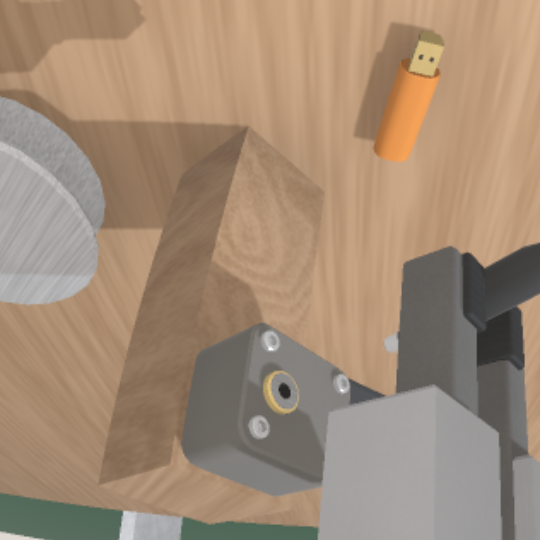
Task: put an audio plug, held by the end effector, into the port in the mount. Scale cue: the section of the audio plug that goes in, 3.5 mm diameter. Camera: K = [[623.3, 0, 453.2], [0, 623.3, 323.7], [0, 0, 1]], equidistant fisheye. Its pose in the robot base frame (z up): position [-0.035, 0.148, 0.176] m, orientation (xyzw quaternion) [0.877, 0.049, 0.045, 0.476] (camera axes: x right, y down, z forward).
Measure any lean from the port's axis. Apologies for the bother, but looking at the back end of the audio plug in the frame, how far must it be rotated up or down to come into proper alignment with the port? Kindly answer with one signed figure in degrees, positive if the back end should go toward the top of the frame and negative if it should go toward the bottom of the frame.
-6°
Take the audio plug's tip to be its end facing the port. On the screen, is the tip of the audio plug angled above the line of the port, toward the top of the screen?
No
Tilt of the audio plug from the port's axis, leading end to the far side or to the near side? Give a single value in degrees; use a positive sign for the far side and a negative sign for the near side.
+1
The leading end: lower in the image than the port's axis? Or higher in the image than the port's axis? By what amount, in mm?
1.6 mm higher
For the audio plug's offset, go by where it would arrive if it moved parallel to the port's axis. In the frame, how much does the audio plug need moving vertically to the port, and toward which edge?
1.6 mm, toward the bottom edge
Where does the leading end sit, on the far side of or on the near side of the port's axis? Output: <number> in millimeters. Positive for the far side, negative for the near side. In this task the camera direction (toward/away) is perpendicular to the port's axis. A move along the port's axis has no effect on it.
-0.8
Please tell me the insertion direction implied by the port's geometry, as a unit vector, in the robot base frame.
[-0.77, -0.63, 0.00]
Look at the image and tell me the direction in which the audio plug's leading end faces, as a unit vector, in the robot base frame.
[-0.72, -0.69, 0.08]
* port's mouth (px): [284, 391]
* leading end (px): [387, 346]
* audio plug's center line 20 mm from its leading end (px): [461, 307]
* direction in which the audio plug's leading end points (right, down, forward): [-0.80, 0.41, 0.44]
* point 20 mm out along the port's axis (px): [345, 369]
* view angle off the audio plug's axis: 57°
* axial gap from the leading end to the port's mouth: 33.5 mm
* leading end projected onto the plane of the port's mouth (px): [280, 385]
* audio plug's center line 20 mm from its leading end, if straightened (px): [466, 317]
